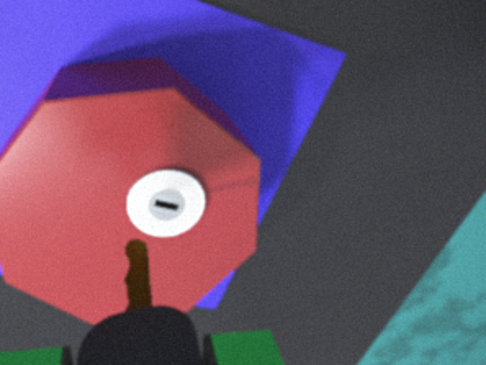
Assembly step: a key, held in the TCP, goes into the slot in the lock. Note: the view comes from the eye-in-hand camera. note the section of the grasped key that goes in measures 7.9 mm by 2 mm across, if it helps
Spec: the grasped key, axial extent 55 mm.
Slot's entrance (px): (166, 205)
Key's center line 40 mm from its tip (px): (138, 355)
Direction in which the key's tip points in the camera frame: [-0.08, -0.44, 0.89]
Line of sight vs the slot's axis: 34°
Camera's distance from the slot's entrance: 13.9 cm
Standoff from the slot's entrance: 18.7 mm
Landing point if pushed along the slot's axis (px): (131, 208)
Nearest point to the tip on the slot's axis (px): (173, 237)
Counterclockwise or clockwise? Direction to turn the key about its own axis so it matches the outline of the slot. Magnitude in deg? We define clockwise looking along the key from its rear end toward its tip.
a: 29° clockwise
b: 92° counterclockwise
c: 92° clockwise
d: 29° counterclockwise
a
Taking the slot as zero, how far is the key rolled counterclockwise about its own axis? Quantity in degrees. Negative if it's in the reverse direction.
29
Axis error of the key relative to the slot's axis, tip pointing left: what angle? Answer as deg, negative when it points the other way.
-1
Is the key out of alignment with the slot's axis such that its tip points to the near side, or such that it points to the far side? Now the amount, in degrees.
Far side, 1°
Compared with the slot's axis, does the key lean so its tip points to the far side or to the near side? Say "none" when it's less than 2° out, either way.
none
